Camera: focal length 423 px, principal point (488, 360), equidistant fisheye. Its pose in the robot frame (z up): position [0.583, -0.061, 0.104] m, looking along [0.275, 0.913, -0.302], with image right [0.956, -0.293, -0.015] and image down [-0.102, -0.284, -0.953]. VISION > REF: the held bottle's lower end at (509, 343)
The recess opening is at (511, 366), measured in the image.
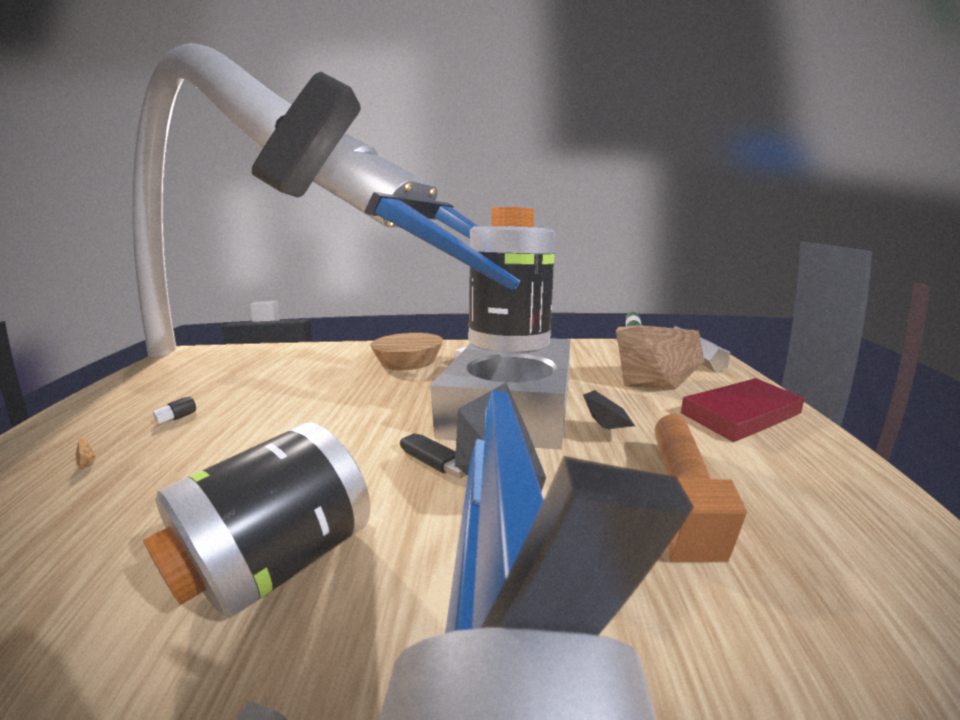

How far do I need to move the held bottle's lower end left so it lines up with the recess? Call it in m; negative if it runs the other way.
-0.0016

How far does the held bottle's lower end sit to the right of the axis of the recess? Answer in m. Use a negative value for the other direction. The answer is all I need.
-0.0016

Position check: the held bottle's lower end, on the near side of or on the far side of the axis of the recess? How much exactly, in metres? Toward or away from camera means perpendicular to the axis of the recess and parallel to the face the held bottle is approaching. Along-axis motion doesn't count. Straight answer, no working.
0.0049 m to the near side

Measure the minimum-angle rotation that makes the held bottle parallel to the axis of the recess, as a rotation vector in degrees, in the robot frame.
[0, -2, 0]

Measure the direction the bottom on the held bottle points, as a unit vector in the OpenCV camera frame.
[-0.02, 0.96, 0.29]

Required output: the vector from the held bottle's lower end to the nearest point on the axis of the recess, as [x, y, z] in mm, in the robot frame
[3.2, 4.0, 0.0]

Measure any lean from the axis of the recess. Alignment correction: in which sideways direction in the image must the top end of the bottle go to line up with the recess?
Left

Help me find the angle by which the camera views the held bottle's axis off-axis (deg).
76

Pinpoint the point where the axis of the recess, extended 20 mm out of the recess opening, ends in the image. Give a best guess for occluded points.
(511, 337)

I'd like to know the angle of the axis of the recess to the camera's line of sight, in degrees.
72

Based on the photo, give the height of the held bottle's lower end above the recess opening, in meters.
0.0173

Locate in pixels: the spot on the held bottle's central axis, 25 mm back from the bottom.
(510, 305)

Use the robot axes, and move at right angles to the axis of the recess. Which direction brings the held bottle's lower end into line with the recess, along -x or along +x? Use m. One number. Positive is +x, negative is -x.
0.0032

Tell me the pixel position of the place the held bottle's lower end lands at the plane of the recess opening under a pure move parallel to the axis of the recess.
(509, 368)
